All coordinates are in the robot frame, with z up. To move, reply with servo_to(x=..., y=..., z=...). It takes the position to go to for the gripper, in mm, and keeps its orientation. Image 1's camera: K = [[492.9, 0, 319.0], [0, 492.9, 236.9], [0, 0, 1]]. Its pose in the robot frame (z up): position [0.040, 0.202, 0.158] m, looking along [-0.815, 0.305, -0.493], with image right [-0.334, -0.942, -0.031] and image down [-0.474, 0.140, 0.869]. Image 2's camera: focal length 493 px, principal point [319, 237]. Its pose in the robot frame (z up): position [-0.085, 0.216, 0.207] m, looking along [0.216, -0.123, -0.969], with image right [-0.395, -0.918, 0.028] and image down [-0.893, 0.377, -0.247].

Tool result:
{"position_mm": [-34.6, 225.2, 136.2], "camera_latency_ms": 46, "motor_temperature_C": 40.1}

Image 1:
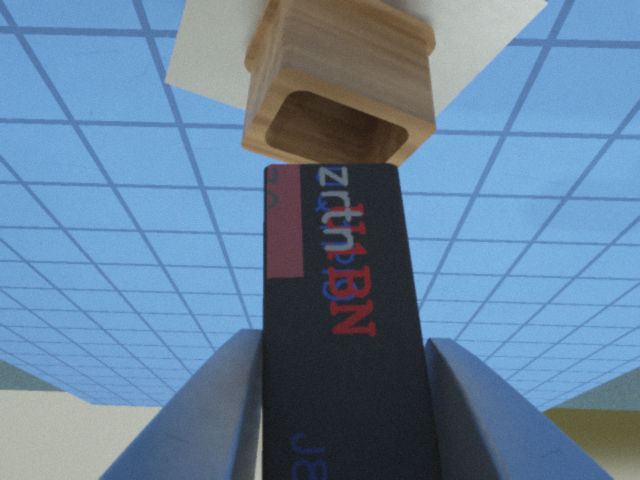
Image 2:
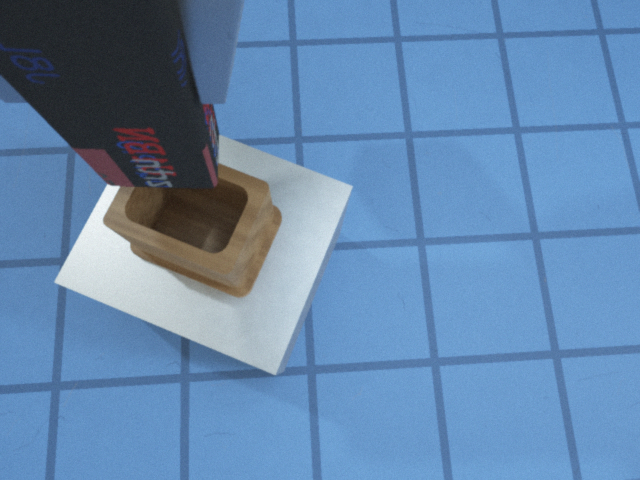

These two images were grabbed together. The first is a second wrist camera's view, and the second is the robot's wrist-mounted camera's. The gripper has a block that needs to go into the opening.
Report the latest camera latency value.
46 ms
